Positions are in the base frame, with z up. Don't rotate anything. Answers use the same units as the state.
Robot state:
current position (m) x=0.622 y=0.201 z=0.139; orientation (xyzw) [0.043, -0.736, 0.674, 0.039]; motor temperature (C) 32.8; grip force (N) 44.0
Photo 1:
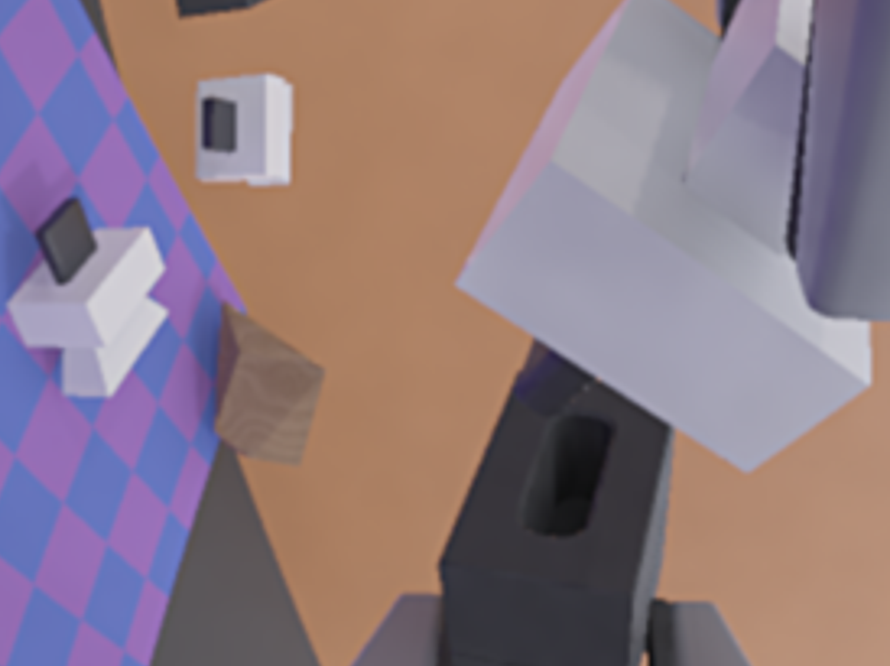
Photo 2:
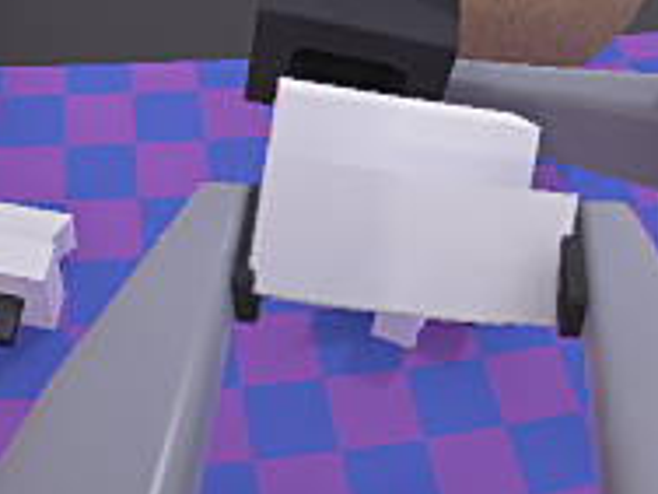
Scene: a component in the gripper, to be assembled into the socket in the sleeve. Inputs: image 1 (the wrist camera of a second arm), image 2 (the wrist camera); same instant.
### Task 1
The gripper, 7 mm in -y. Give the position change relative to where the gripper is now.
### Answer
x=0.000 y=-0.007 z=0.000
